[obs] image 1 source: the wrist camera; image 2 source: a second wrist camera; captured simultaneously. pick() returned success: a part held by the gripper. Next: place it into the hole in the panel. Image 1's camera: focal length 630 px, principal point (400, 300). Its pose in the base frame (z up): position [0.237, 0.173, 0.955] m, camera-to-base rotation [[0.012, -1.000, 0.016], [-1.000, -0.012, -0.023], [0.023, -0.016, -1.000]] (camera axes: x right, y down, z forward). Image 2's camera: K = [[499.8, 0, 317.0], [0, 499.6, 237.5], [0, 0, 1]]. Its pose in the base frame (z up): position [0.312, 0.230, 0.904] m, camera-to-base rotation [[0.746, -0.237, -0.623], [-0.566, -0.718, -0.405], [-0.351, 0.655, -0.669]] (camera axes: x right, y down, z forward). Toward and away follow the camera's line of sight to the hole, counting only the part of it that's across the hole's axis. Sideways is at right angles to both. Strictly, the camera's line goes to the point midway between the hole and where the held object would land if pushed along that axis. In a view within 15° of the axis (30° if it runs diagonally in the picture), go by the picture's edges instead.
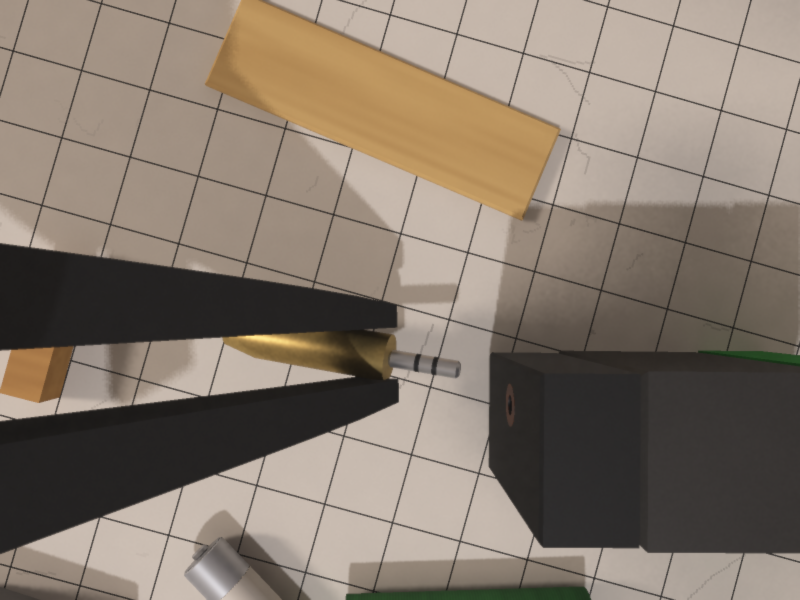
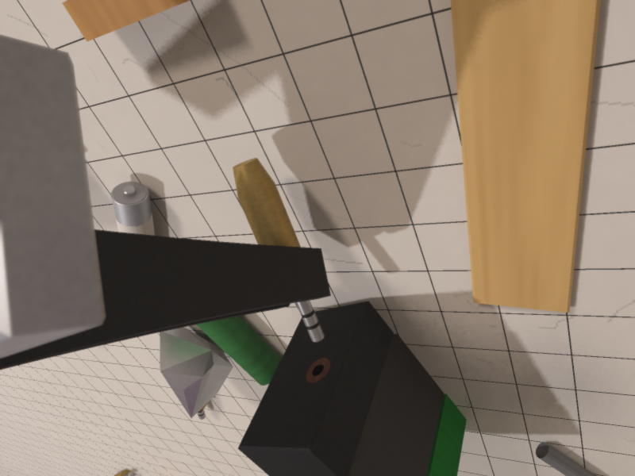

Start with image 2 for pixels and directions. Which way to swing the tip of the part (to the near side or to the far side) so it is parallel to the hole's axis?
Far side

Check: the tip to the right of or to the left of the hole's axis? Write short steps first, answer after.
Tip at (318, 339), hole at (318, 370)
Gap along the axis ≈ 9.2 mm
Pushed straight in, it lands at (338, 361)
Its miss has a component of 20.9 px right
Scale that way ≈ 3.76 px/mm
Offset = 20.9 / 3.76 = 5.6 mm
=> Right

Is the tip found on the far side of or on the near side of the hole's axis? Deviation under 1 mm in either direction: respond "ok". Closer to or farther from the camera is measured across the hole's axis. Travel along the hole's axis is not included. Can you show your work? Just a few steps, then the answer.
Image 2: tip at (318, 339), hole at (318, 370)
Image 1: tip at (459, 370), hole at (510, 405)
Let g be the gap along the axis, d the offset away from image 2's camera, and s the offset to the right in image 2
s ≈ 5.6 mm
In image 2 it looks 5.4 mm out along the axis: 0.82 g + 0.58 d - 0.01 s = 5.4
In image 1 it looks -6.5 mm across the axis (down is positive): 0.7 d - 0.72 s = -6.5
Solving: g = 9.1 mm, d = -3.5 mm
=> Near side

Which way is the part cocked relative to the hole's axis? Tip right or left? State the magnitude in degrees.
Left, 17 degrees
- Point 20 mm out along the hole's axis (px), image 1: (403, 404)
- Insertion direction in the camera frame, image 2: [0.57, 0.72, 0.41]
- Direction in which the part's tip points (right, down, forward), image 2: [0.35, 0.89, 0.29]
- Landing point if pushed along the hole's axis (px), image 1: (508, 370)

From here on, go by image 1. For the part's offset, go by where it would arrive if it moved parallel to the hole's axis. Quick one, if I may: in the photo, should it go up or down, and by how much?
Down, 6.4 mm

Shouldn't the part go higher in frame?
No

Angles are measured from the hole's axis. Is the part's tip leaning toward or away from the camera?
It's leaning toward the camera.

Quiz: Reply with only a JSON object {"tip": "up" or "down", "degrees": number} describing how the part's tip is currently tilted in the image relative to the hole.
{"tip": "down", "degrees": 9}

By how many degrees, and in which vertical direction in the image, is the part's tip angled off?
9° down
